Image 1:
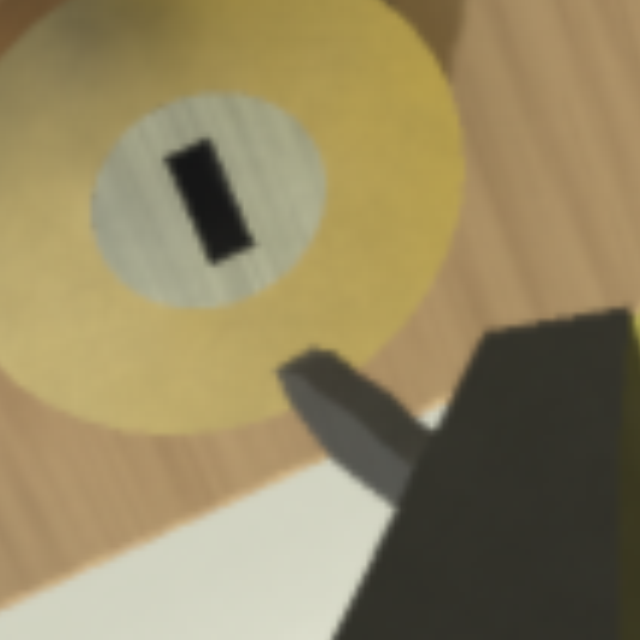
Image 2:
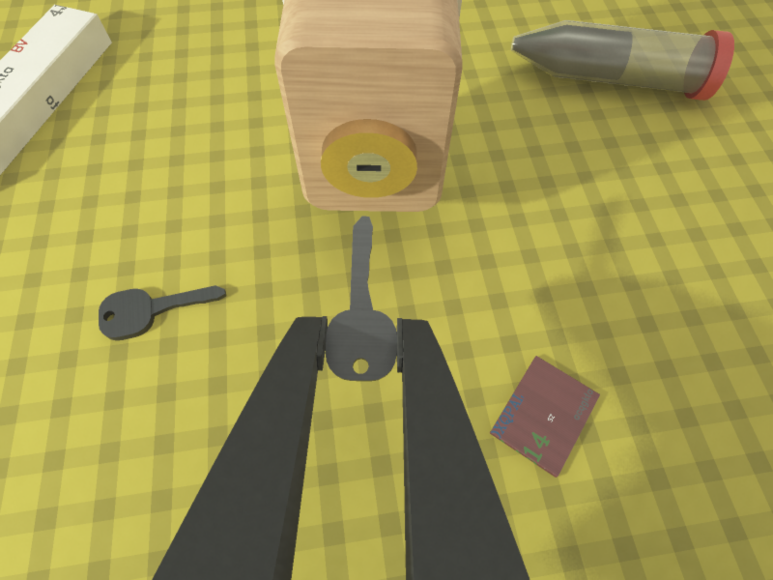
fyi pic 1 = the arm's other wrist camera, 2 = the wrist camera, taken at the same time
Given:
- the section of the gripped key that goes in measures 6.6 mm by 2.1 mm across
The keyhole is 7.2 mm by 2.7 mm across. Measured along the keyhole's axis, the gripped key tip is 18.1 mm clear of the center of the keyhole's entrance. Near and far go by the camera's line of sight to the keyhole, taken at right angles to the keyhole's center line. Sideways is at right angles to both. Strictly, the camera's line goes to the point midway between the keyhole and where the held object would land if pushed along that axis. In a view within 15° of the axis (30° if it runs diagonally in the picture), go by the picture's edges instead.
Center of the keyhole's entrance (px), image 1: [209, 201]
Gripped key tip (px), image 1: [299, 374]
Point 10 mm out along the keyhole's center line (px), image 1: [262, 287]
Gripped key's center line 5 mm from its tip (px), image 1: [351, 412]
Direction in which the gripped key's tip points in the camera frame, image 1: [-0.61, -0.37, 0.70]
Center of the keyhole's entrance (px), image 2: [368, 168]
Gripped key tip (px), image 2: [365, 217]
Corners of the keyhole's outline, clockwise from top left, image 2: [356, 164], [381, 165], [381, 171], [356, 170]
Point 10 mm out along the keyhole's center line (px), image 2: [367, 195]
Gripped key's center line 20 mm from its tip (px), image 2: [363, 288]
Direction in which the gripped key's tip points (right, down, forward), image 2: [0.02, -0.97, 0.24]
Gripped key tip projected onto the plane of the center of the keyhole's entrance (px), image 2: [367, 166]
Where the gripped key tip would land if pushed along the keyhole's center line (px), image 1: [201, 211]
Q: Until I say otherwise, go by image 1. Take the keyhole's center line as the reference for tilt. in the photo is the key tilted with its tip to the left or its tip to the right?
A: left
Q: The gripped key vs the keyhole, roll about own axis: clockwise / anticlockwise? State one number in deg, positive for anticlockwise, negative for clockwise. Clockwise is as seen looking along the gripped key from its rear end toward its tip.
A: -1
